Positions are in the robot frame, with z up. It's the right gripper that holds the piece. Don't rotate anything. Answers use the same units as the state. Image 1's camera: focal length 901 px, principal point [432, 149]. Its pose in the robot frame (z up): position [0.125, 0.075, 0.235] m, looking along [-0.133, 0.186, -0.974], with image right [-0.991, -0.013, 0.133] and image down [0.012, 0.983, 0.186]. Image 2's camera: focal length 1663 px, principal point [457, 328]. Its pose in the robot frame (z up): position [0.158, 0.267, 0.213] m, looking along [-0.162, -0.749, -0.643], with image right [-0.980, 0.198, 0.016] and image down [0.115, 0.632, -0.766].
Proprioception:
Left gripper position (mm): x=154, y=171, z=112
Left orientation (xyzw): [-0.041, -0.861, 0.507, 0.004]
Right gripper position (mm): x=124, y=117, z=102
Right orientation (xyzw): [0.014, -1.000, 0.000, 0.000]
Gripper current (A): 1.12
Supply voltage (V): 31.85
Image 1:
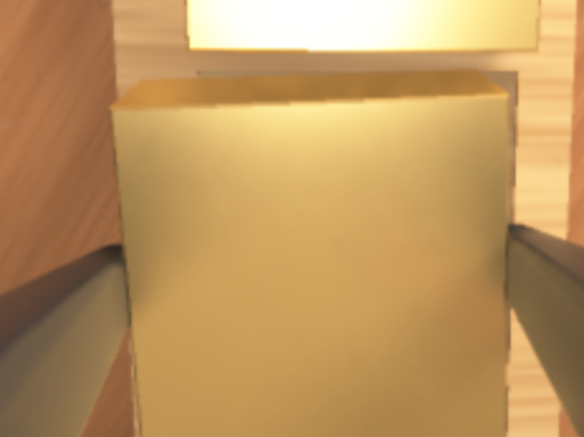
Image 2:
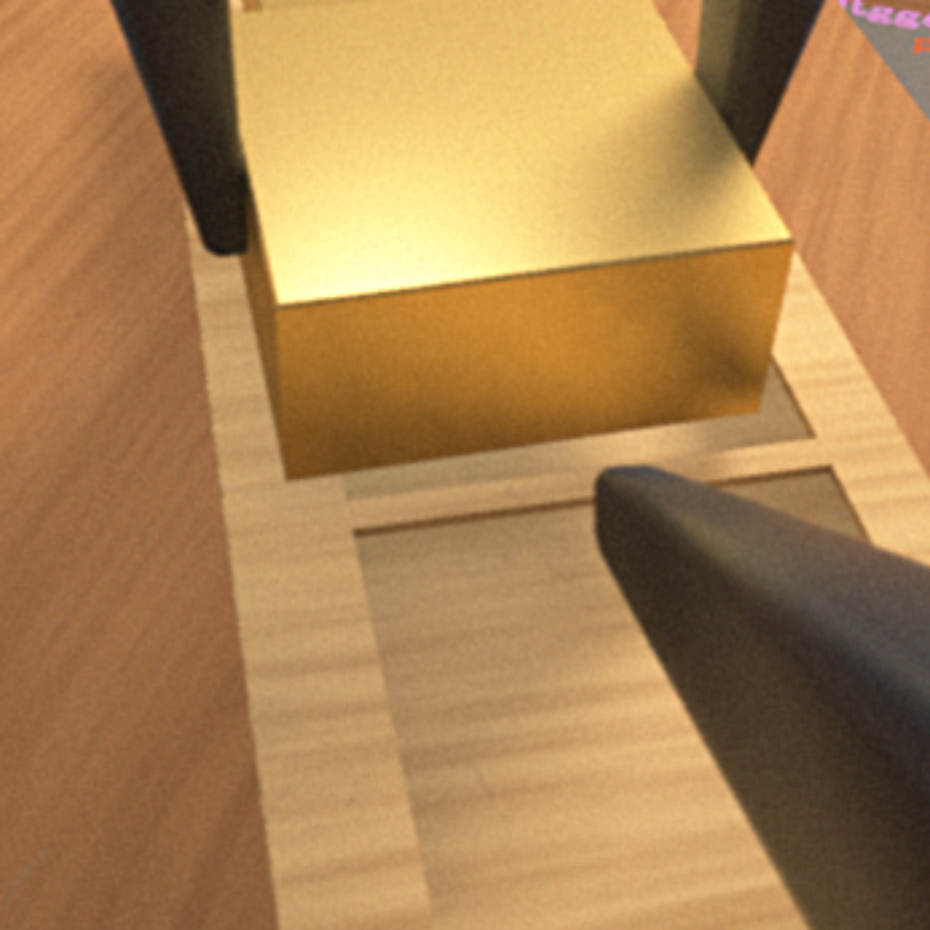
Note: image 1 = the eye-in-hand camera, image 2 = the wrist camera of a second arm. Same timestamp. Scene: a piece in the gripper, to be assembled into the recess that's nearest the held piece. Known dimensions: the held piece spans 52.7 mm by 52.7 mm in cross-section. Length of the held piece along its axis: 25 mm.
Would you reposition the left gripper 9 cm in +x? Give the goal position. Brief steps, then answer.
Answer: Now at x=154, y=171, z=112
Move by x=90, y=0, z=0
x: 154 + 90 = 244
y: 171 + 0 = 171
z: 112 + 0 = 112
Answer: x=244, y=171, z=112

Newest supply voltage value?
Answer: 31.85 V
